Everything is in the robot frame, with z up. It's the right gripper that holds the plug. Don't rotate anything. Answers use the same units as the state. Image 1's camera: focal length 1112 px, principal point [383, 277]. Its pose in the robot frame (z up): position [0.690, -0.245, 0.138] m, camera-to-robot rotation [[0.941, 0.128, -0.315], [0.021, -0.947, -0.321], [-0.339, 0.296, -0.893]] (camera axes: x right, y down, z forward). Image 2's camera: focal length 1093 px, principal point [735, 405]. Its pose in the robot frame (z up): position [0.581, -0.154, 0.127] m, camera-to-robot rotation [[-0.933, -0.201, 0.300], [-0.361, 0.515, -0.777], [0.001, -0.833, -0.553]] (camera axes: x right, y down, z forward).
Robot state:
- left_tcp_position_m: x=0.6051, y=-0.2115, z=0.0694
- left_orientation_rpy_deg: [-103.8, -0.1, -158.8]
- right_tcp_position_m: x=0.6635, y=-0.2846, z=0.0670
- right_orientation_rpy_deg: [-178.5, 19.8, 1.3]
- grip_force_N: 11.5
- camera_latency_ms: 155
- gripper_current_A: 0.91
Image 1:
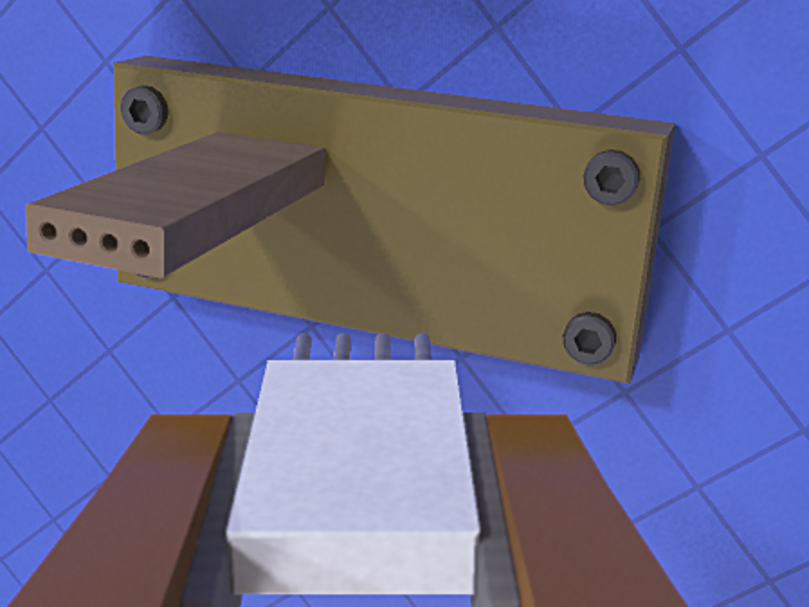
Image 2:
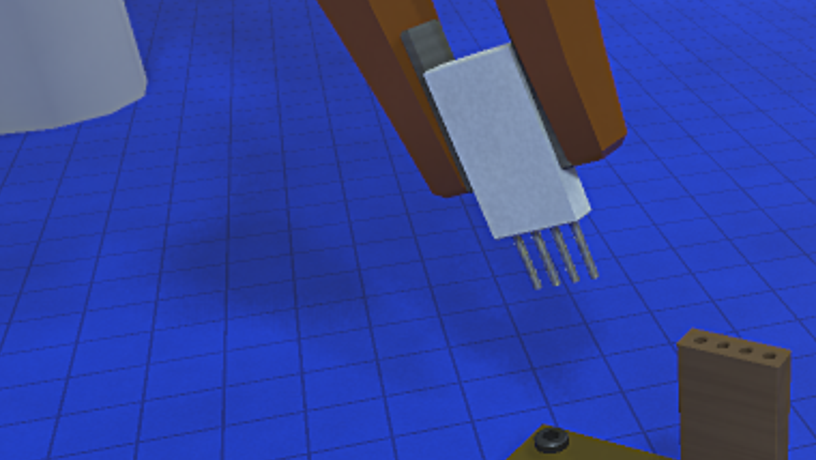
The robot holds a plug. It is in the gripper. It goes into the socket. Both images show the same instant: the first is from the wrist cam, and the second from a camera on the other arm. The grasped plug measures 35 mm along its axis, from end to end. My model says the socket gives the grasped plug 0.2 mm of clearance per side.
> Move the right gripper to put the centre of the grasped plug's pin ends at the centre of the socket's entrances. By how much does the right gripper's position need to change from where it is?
x=-0.0291, y=0.0051, z=-0.0022
